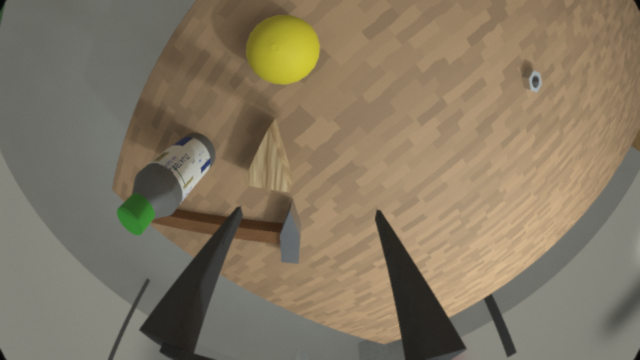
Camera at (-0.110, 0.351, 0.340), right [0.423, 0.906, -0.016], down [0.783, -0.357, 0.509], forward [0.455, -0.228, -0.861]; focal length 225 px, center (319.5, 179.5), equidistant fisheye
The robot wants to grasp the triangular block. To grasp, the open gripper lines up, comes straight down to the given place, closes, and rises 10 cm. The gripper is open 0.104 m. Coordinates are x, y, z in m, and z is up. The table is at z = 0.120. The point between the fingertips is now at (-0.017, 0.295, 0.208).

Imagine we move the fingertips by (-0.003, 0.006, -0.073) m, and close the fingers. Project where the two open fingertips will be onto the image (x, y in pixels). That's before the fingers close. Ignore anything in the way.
(266, 163) and (366, 165)

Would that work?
No.
